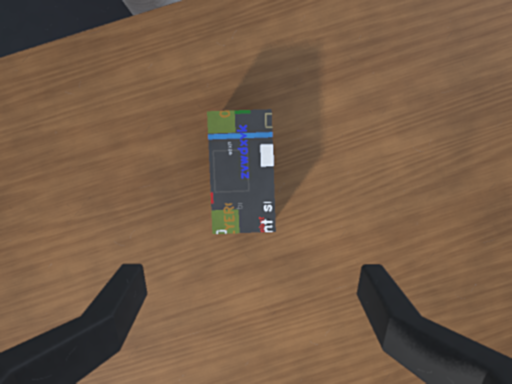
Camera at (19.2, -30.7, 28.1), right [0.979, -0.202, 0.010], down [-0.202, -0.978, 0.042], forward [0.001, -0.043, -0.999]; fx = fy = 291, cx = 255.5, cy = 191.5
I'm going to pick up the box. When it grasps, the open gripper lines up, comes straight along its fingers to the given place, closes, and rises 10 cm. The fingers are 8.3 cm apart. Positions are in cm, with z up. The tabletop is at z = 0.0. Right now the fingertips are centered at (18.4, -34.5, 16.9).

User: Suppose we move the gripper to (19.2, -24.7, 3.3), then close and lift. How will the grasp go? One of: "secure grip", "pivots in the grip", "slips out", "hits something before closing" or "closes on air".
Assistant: secure grip

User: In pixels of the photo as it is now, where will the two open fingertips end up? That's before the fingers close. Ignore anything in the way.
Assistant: (190, 110) and (288, 110)

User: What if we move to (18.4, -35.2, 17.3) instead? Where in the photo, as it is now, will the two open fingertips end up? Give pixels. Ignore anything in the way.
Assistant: (145, 302) and (366, 303)

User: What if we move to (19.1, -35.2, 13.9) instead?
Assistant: (185, 271) and (354, 271)

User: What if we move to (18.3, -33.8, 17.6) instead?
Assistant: (133, 267) and (361, 268)

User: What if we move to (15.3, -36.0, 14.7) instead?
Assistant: (104, 309) and (283, 309)
